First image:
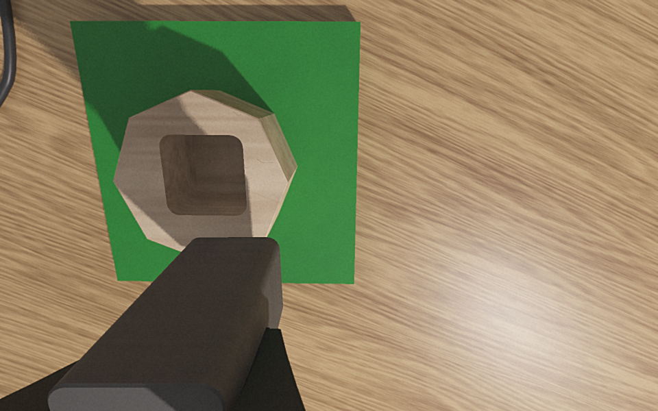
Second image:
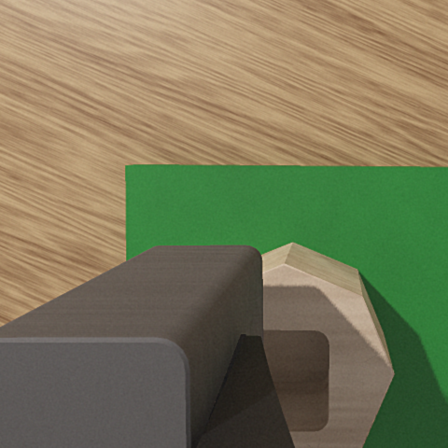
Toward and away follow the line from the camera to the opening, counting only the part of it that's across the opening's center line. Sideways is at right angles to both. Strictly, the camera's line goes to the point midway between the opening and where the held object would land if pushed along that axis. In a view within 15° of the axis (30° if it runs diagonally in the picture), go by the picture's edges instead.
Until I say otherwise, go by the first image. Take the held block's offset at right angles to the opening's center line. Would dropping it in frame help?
No

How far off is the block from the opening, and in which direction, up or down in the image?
31.7 mm down

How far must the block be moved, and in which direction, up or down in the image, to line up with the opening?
31.7 mm up

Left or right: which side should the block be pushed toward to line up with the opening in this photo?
left
